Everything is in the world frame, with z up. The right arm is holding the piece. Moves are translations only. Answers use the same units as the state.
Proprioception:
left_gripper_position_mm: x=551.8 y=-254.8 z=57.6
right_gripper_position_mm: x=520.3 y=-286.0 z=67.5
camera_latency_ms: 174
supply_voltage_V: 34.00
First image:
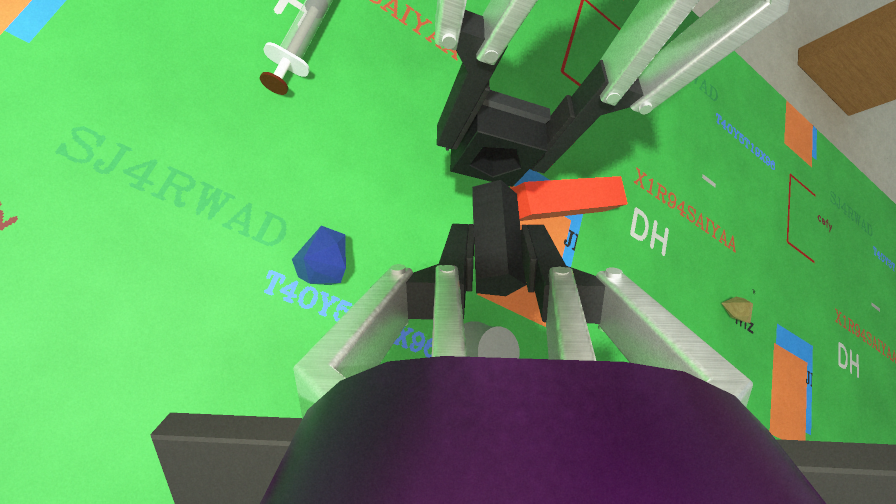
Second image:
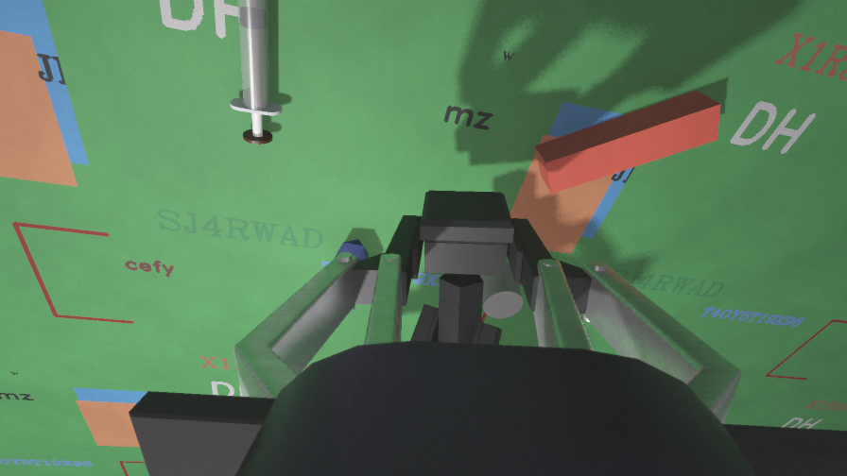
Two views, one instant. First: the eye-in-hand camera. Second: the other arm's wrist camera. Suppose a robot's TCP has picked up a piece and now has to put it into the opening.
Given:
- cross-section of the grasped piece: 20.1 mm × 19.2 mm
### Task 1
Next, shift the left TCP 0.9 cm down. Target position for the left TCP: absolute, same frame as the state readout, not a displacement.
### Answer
x=551.8 y=-254.8 z=48.6
